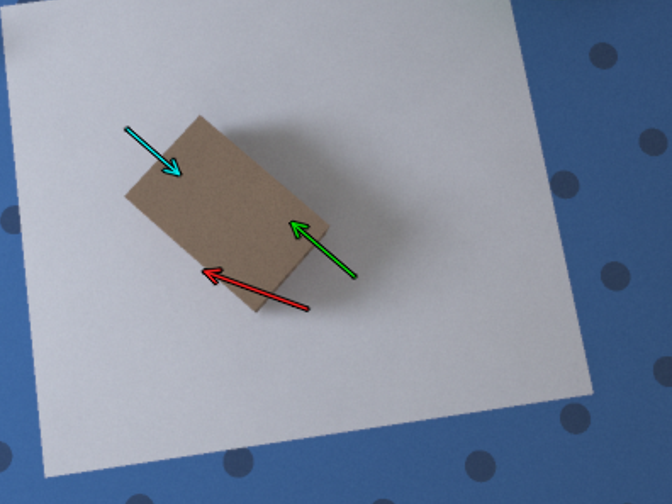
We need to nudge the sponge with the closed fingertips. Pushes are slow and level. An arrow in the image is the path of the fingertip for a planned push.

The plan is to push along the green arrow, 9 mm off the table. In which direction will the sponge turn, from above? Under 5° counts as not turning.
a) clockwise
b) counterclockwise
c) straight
b
